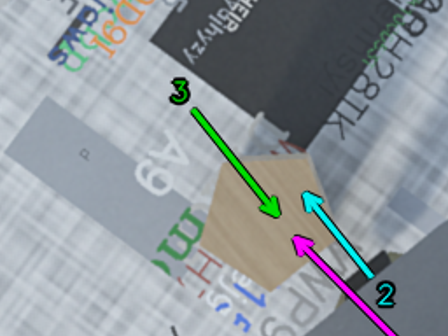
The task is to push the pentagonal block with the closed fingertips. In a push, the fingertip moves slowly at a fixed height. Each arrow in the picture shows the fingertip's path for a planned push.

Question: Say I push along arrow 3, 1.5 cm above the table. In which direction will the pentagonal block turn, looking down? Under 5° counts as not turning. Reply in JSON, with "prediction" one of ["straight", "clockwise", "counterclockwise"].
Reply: {"prediction": "straight"}
